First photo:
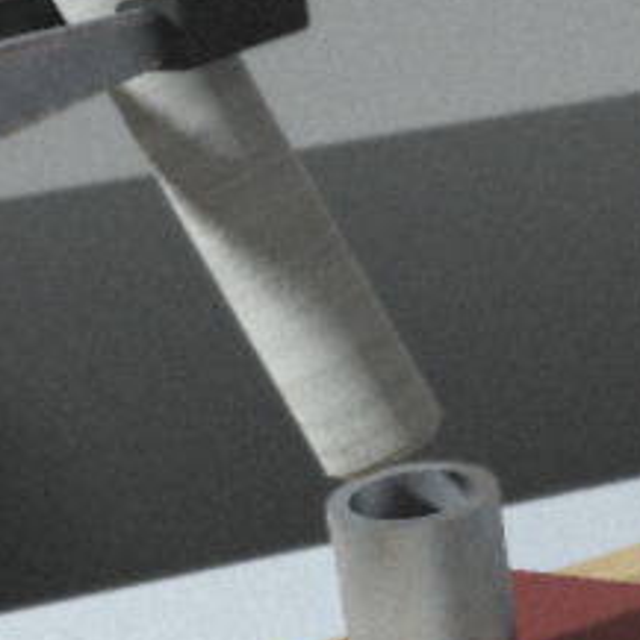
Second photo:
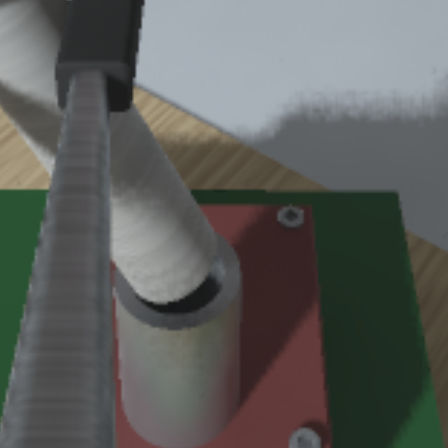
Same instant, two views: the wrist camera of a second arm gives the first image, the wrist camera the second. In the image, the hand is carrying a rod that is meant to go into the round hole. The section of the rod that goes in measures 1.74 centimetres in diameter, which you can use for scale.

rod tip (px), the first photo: (390, 452)
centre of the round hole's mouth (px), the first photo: (412, 494)
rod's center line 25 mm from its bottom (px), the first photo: (300, 294)
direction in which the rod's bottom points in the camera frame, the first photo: [0.46, 0.86, 0.21]
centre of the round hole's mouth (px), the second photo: (177, 273)
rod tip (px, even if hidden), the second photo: (176, 261)
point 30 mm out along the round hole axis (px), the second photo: (173, 155)
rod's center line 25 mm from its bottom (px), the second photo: (120, 180)
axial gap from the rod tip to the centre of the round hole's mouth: 7.7 mm
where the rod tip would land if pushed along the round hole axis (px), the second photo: (177, 291)
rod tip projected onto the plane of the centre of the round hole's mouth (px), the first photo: (398, 505)
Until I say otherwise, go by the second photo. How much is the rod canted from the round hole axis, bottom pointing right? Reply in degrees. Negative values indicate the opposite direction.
+21
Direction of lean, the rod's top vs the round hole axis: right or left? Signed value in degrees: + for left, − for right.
+21
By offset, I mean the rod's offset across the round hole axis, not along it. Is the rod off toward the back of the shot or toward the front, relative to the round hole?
Toward the front
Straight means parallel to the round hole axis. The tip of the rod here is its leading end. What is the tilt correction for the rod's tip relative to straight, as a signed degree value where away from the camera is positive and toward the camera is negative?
-5°
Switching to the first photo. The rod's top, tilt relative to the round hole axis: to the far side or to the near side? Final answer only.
far side
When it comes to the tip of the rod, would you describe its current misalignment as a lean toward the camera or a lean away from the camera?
Toward
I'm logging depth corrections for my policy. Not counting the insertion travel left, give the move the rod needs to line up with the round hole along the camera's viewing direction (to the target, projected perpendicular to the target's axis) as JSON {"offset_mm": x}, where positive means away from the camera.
{"offset_mm": 3.3}
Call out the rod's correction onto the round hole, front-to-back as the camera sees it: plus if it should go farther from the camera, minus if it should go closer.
+3.3 mm
